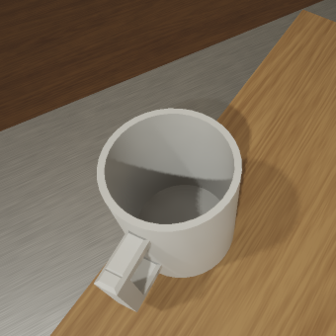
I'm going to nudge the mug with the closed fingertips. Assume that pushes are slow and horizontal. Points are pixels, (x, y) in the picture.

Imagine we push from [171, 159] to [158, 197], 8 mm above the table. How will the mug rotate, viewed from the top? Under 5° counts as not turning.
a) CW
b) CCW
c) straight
b
